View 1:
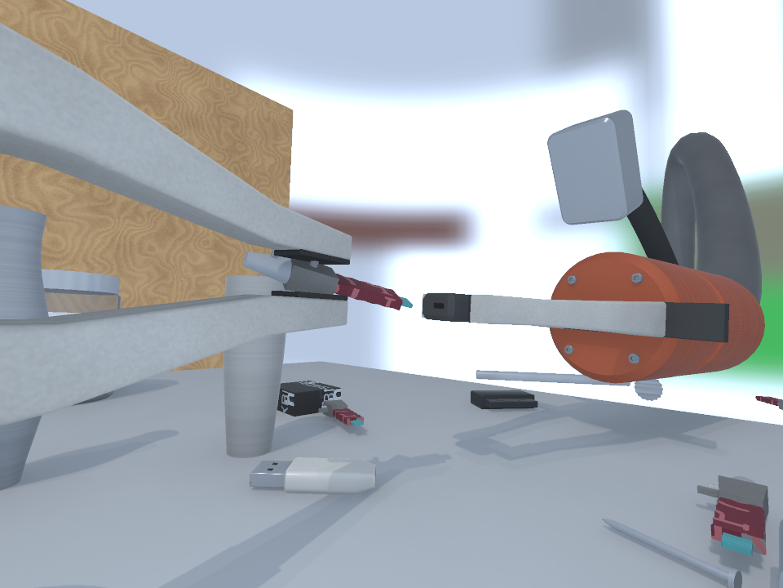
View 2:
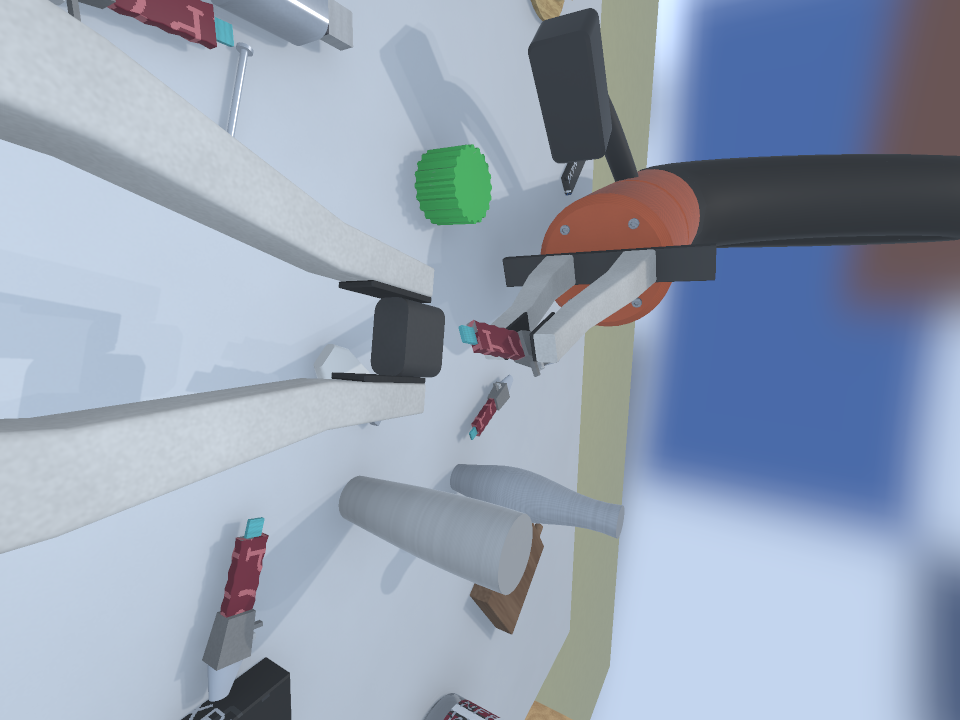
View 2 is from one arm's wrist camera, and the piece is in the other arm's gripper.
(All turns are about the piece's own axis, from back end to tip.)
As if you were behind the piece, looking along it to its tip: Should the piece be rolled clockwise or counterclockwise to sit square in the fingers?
Counterclockwise
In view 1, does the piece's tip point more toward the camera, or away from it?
Away
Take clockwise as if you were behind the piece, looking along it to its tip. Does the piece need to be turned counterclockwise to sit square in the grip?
Yes
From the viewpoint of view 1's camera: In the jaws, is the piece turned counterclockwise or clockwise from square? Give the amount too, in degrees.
Clockwise, 25°
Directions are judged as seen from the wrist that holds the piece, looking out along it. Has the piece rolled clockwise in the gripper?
Yes
